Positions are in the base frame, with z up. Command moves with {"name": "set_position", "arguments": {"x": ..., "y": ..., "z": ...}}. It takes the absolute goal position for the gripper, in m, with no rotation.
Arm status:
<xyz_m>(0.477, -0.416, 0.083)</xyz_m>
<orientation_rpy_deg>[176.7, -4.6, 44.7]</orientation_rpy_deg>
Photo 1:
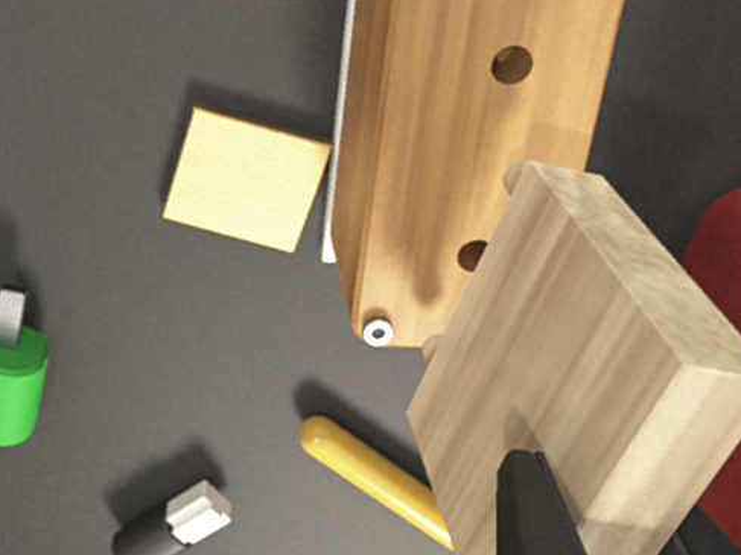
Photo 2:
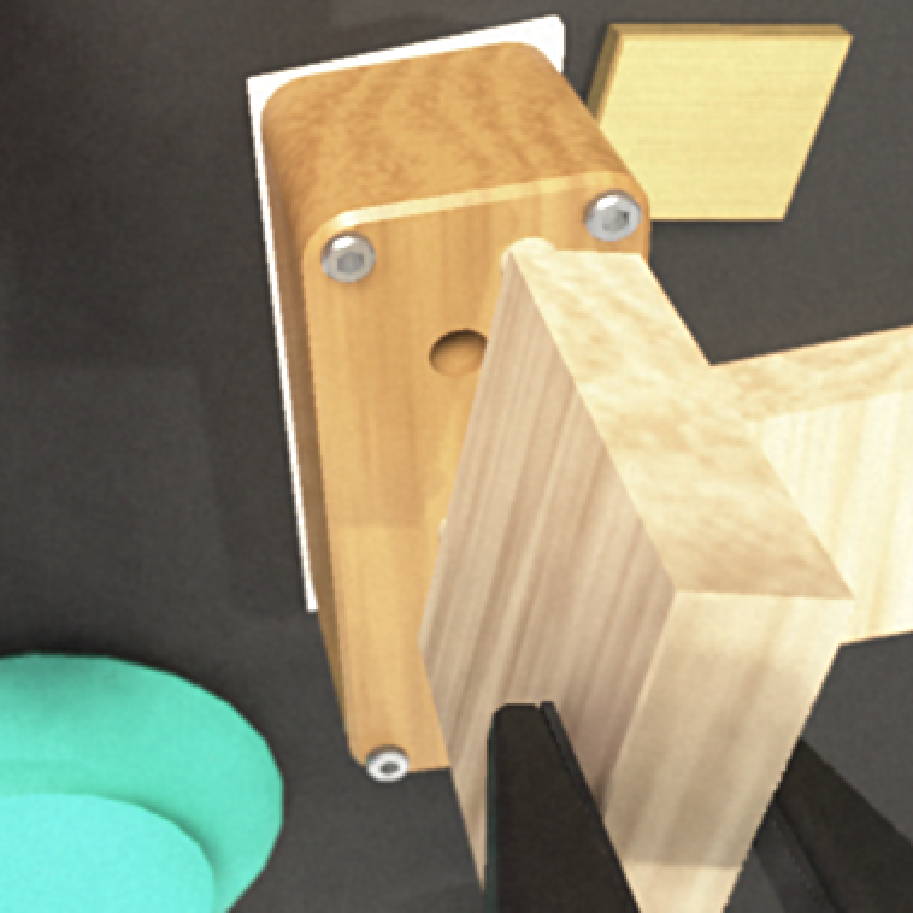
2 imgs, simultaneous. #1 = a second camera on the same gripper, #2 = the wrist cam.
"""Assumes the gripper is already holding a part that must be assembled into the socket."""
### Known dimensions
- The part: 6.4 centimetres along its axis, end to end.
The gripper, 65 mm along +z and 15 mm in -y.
{"name": "set_position", "arguments": {"x": 0.477, "y": -0.431, "z": 0.148}}
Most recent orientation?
[176.7, -4.6, 44.7]
